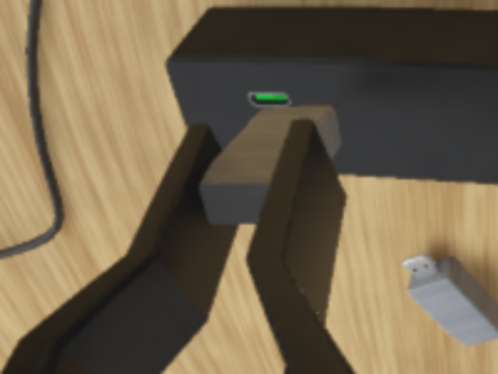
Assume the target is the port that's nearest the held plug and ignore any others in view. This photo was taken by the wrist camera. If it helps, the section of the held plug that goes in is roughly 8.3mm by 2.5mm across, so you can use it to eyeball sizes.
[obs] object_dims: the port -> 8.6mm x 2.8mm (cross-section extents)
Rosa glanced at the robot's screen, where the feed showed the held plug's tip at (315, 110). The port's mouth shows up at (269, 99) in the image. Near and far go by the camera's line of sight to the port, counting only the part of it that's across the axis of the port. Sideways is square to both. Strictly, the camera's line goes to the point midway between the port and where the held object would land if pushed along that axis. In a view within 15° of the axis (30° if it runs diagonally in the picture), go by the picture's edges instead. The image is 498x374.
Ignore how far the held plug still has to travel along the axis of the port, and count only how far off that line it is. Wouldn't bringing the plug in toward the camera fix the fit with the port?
No

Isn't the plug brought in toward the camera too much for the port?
Yes

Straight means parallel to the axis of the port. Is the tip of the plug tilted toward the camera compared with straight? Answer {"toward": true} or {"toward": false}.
{"toward": false}

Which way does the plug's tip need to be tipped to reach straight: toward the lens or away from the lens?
Toward the lens, by 11°.

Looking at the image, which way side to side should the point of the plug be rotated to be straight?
Left

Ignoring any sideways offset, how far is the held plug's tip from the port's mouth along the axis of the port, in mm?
6 mm

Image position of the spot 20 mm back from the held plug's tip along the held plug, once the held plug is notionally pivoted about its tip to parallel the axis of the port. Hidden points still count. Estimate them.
(277, 184)

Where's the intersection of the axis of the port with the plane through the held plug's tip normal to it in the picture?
(257, 118)

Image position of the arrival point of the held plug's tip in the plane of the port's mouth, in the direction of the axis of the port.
(326, 90)
